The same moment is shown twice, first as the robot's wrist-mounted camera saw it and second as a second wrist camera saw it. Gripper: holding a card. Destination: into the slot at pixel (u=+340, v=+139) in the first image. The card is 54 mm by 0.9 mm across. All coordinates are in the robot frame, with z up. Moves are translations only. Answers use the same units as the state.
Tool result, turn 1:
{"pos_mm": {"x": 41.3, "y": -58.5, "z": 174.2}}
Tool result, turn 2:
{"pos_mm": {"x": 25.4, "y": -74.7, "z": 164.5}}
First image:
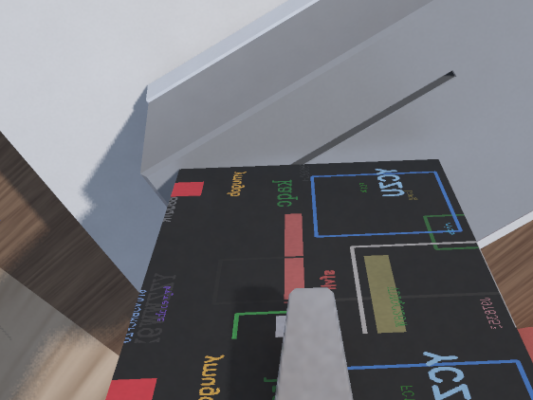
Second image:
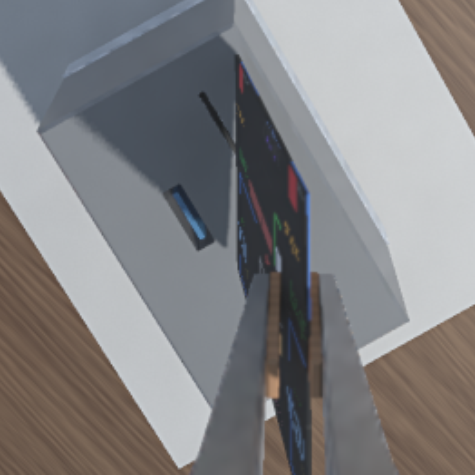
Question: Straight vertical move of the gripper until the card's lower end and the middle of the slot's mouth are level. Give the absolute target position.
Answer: {"x": 25.4, "y": -74.7, "z": 161.9}
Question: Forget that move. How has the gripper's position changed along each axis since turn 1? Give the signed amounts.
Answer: {"x": -15.9, "y": -16.2, "z": -9.7}
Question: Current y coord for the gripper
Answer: -74.7
